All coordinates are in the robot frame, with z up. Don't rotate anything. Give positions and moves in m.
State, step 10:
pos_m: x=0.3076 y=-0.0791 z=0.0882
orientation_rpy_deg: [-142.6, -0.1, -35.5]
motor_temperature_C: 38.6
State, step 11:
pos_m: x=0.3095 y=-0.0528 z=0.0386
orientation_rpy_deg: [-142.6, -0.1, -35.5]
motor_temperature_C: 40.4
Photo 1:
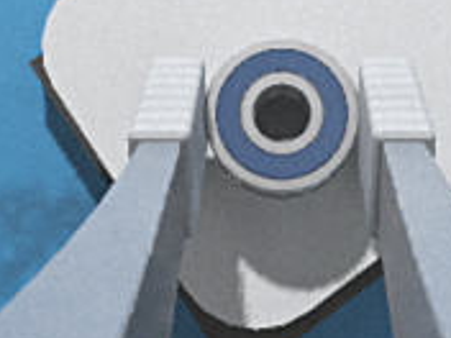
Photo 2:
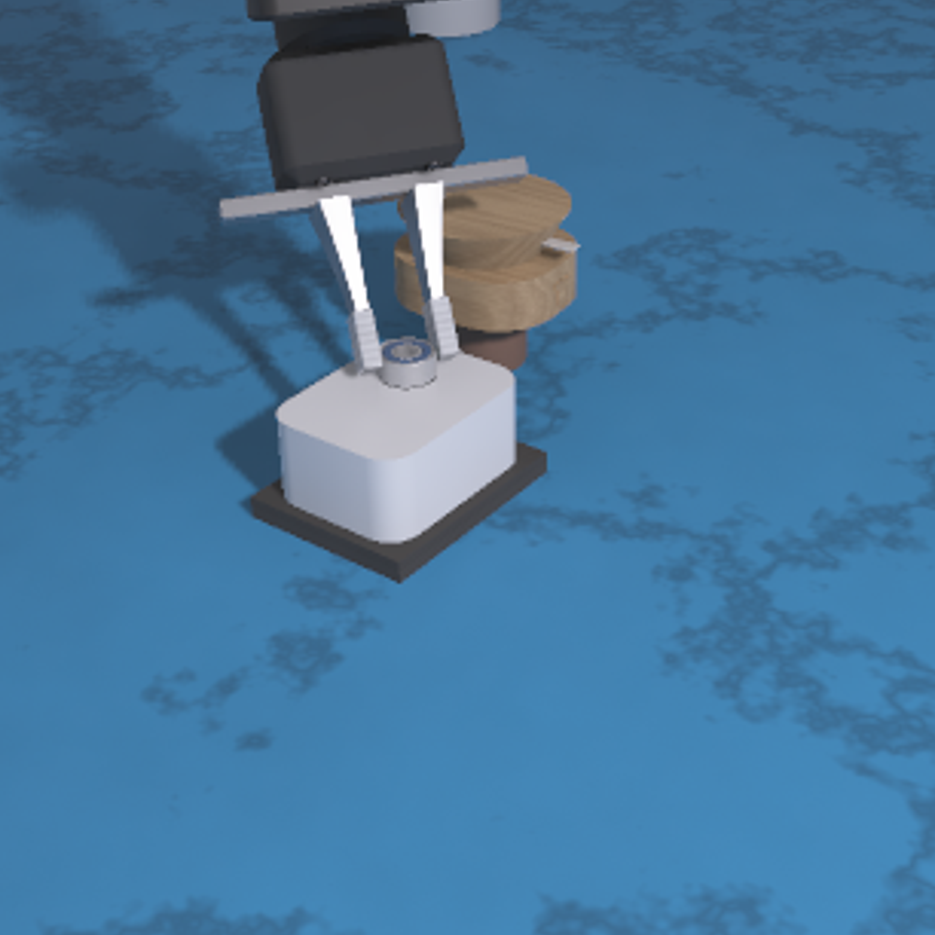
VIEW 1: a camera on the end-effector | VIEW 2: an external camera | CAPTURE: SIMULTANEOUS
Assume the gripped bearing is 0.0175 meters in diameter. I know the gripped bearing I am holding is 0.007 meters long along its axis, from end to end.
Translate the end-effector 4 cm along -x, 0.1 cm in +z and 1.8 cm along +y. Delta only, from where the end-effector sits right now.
x=-0.0400 y=0.0180 z=0.0010
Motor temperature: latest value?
40.4 C
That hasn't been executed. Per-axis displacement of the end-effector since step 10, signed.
x=0.0019 y=0.0263 z=-0.0496
